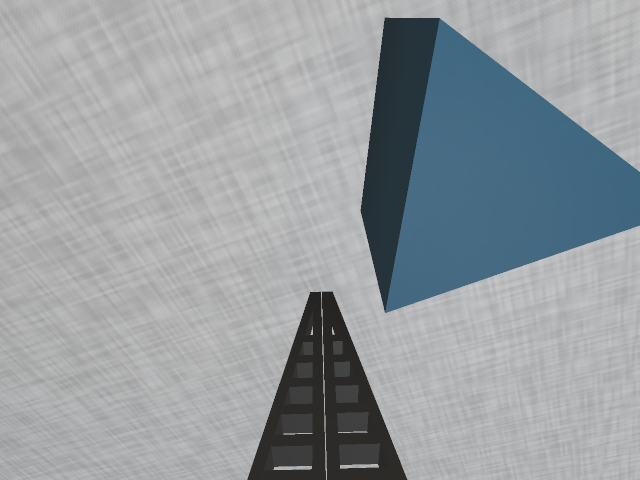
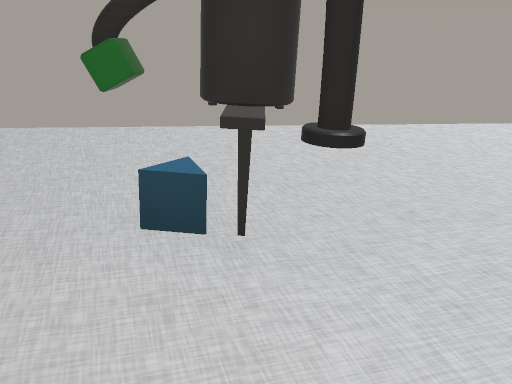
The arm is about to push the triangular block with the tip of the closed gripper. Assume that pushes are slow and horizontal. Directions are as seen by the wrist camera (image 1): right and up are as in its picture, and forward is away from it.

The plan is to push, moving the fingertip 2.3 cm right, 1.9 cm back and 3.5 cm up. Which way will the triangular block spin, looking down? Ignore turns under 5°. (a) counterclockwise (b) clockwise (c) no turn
b

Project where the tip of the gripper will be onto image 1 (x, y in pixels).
(417, 166)
